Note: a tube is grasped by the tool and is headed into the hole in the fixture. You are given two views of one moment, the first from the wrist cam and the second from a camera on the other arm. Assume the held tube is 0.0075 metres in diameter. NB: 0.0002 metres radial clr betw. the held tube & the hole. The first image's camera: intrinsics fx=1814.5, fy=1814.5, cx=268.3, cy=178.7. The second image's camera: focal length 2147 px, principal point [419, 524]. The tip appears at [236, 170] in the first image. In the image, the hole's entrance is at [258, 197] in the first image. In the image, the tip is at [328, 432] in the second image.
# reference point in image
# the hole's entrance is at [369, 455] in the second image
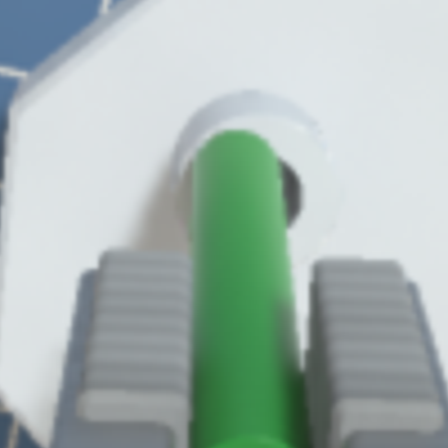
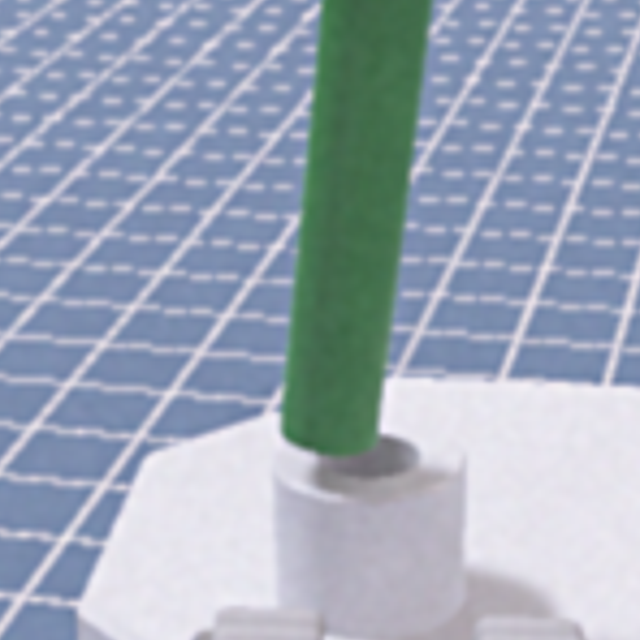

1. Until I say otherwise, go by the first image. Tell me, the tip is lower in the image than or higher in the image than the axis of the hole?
Higher

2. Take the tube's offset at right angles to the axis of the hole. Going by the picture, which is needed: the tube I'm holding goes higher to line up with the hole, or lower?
lower

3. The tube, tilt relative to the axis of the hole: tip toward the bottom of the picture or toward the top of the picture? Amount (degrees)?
Up, 6°

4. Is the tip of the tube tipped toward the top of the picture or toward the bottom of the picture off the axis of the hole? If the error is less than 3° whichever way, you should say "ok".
Up

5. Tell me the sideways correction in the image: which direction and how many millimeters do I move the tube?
Right, 2 mm

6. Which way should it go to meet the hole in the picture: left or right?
Right

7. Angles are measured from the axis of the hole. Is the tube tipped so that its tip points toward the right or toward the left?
Its tip points toward the right.
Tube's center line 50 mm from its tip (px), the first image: [248, 437]
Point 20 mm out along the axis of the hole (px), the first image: [275, 256]
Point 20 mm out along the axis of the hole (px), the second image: [369, 204]
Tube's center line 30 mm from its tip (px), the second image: [372, 41]
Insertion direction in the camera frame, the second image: [-0.01, 0.88, 0.47]
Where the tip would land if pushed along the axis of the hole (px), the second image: [329, 467]
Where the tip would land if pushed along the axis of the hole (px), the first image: [234, 163]

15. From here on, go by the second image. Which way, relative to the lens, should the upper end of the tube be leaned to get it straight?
Away from the lens

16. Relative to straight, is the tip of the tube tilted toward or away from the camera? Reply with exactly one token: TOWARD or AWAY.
AWAY
